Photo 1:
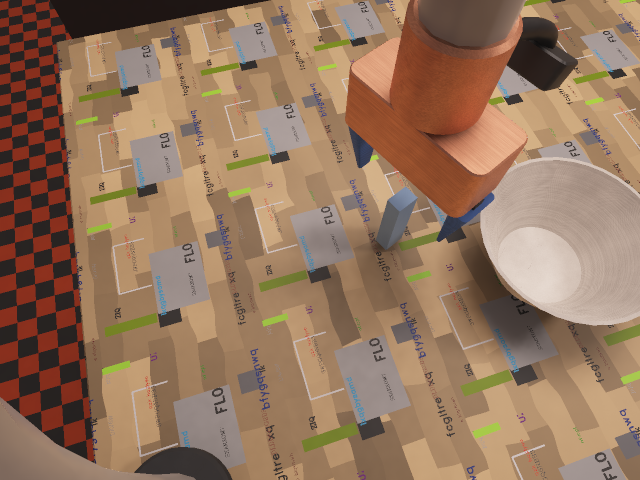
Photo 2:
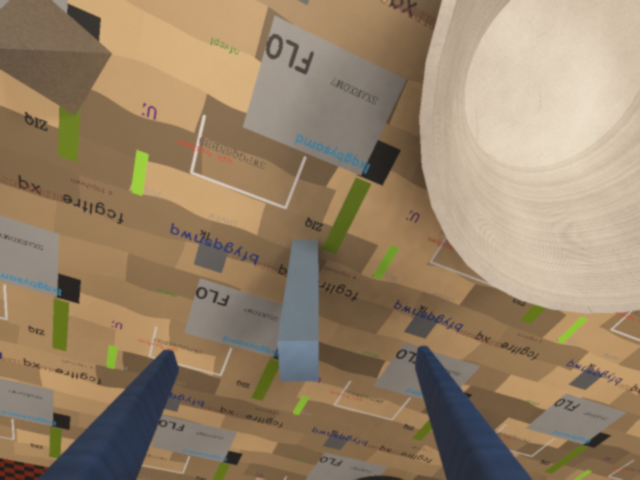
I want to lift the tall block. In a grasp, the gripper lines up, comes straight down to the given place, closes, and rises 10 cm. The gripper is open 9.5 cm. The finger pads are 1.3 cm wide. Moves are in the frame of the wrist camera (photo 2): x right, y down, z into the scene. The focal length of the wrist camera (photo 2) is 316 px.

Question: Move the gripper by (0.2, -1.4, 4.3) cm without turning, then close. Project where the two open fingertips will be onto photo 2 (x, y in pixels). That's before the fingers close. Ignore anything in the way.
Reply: (216, 303) and (394, 300)

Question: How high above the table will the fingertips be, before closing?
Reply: 3.5 cm

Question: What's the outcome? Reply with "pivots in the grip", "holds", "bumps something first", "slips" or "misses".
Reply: holds
